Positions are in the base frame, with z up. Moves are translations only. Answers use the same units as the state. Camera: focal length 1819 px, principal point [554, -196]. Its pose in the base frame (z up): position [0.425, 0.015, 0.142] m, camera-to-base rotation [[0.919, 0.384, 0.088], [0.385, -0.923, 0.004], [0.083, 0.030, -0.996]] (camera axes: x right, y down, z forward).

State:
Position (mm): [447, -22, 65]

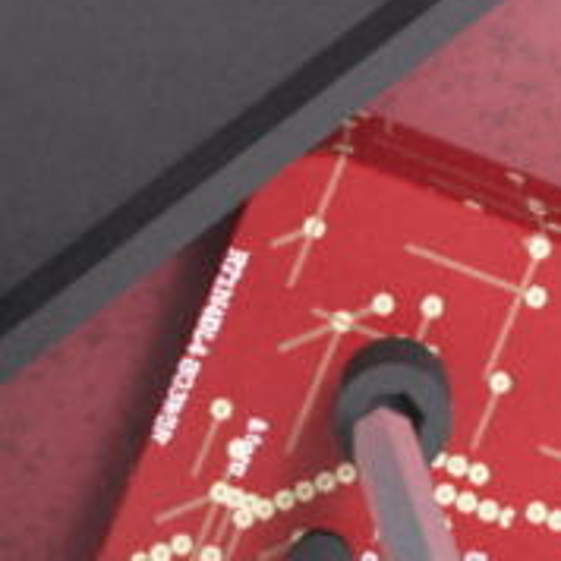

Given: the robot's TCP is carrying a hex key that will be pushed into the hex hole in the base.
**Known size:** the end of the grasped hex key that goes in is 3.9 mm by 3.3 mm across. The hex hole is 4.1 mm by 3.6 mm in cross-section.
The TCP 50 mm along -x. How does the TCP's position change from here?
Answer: [-50, 0, 0]
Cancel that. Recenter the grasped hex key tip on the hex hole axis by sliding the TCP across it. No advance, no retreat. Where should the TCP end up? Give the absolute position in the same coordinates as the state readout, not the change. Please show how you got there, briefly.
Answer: Now at [447, -22, 65]
Move by [1, -2, 0]
x: 447 + 1 = 448
y: -22 - 2 = -24
z: 65 + 0 = 65
=> [448, -24, 65]
